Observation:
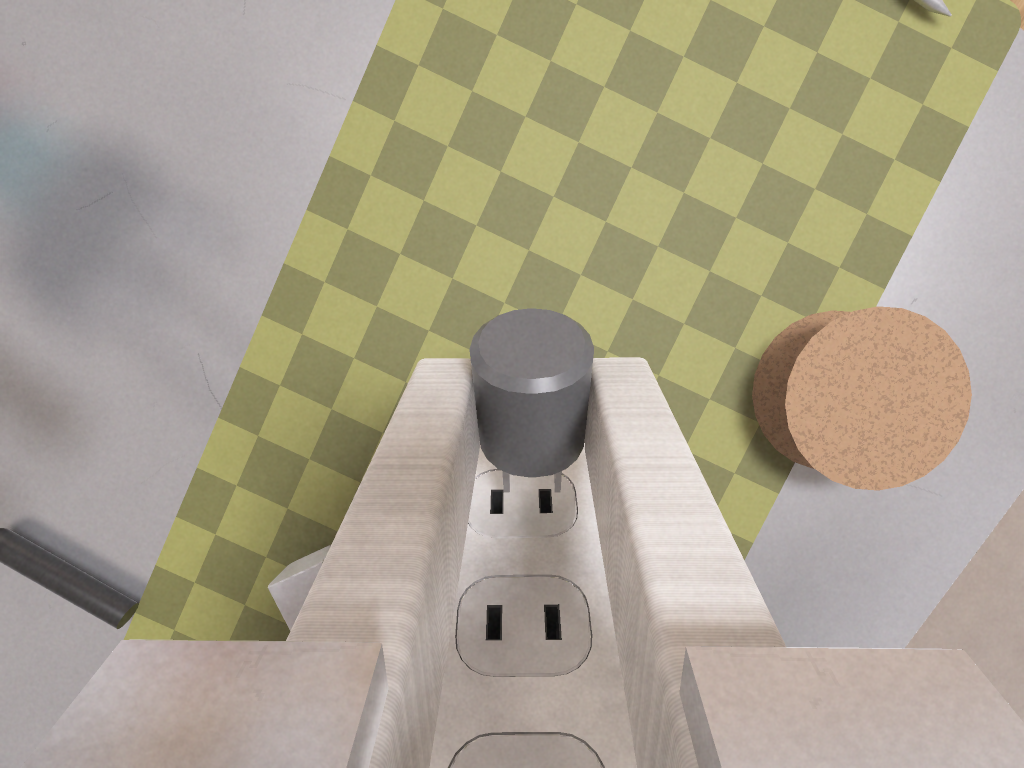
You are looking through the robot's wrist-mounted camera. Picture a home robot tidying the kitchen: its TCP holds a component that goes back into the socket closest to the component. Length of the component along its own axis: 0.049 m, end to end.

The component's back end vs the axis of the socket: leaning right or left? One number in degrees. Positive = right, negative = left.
0
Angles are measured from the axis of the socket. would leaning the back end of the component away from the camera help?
yes
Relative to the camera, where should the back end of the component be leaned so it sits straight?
Away from the camera
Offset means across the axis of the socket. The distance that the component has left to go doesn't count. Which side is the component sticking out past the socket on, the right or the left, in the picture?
right
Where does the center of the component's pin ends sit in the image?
(532, 482)
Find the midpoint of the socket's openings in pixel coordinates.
(521, 501)
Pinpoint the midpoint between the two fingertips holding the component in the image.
(531, 407)
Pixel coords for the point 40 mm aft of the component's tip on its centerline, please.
(531, 374)
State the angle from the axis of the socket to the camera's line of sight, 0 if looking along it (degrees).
40°
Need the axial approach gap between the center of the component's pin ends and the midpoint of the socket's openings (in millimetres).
7 mm
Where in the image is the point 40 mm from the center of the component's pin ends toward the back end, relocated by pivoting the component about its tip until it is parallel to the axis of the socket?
(532, 354)
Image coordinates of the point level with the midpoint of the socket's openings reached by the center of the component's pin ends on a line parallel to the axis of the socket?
(531, 501)
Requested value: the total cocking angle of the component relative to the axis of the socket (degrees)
9°
